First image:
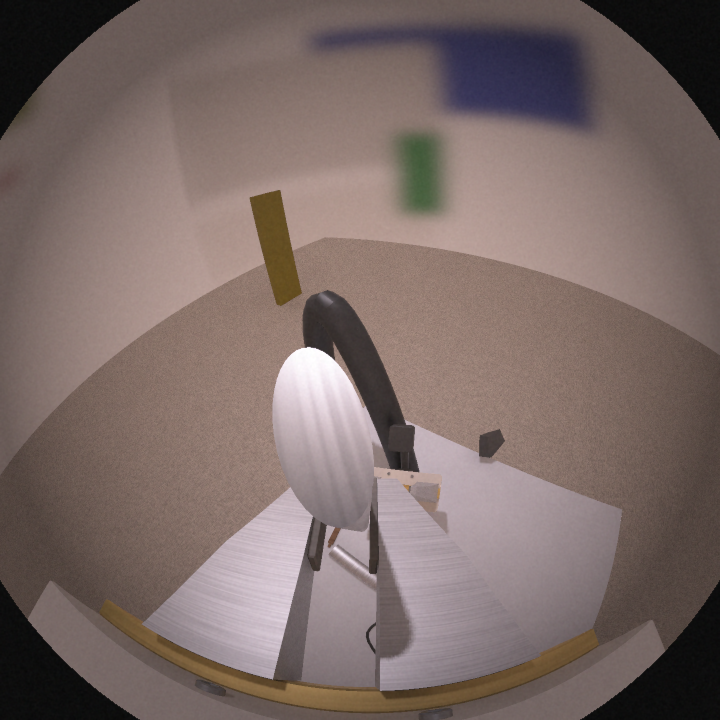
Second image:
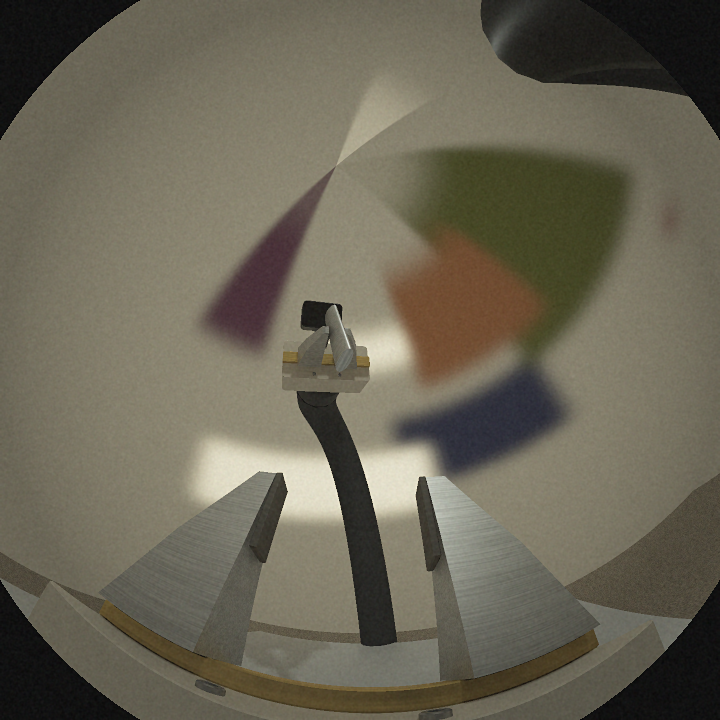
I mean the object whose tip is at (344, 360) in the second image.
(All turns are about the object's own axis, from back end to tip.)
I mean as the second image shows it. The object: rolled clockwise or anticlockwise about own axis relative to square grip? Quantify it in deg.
clockwise, 18°
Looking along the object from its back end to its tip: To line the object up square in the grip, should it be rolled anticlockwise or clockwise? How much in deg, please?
clockwise, 18°
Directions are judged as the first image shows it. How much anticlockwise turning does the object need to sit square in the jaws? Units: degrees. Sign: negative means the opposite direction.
-18
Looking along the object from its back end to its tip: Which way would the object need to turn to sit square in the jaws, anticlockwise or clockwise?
clockwise
